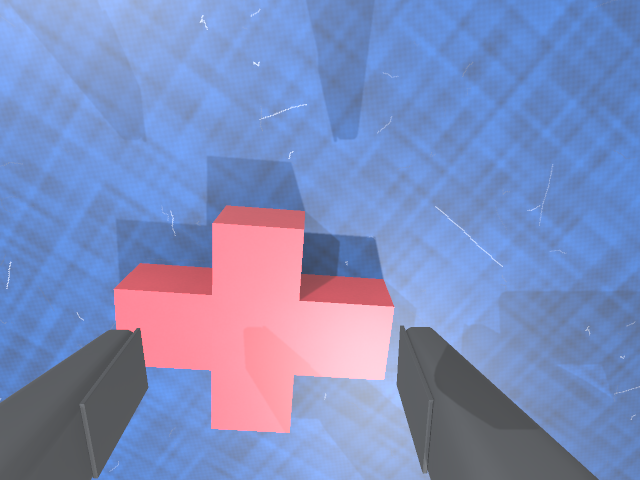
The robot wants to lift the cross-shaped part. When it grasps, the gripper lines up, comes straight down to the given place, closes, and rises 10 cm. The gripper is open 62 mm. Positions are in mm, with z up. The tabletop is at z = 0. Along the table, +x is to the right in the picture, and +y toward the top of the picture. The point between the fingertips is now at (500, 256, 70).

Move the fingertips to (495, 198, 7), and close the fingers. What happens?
It's held firmly, and lifts cleanly.

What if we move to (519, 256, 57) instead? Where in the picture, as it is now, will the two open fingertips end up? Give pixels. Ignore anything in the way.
(229, 329) and (455, 327)

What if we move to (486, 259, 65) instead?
(94, 338) and (339, 336)

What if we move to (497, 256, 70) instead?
(130, 360) and (384, 357)

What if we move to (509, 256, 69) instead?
(183, 353) and (432, 351)

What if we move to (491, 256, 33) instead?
(155, 294) and (347, 293)

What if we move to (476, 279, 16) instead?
(121, 213) and (303, 212)

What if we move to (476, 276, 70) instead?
(27, 282) and (297, 280)

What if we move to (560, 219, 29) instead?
(364, 382) and (536, 380)
